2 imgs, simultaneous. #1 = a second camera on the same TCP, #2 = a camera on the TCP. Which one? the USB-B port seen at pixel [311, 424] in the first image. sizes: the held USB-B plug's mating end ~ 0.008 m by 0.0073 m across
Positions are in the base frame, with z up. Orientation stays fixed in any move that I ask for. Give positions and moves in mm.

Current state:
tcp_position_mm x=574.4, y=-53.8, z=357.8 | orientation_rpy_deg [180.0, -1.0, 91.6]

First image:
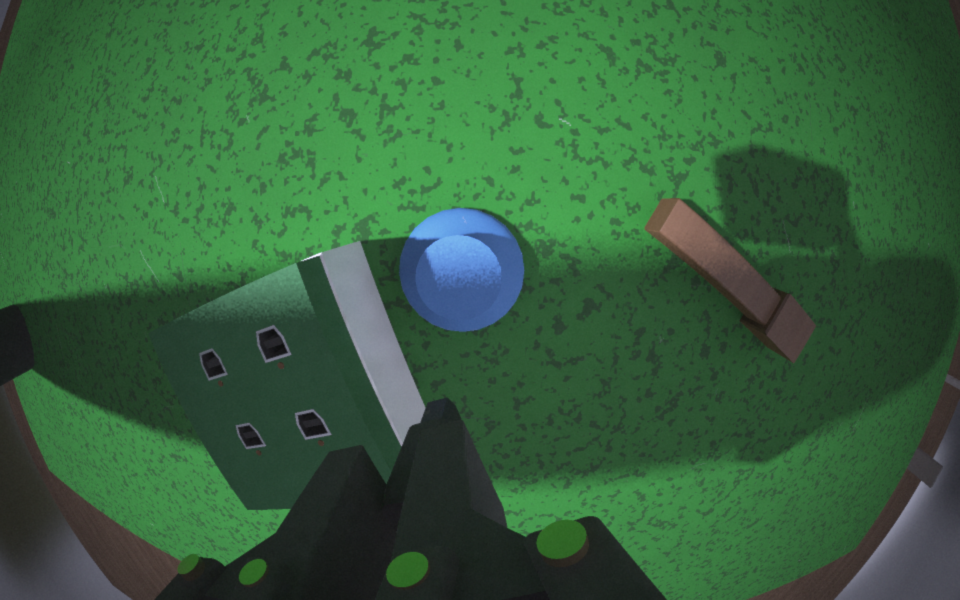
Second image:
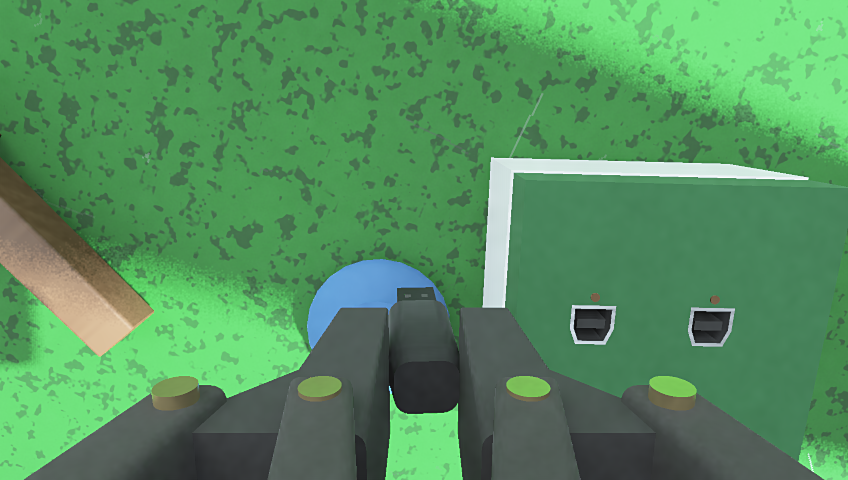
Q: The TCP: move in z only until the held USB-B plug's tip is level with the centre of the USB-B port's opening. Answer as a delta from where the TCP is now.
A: x=0.0, y=0.0, z=-0.3
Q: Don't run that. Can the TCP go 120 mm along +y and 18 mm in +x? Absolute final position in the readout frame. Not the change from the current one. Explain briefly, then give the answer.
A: Now at x=574.4, y=-53.8, z=357.8
Move by x=18.0, y=120.0, z=0.0
x: 574.4 + 18.0 = 592.4
y: -53.8 + 120.0 = 66.2
z: 357.8 + 0.0 = 357.8
Final answer: x=592.4, y=66.2, z=357.8
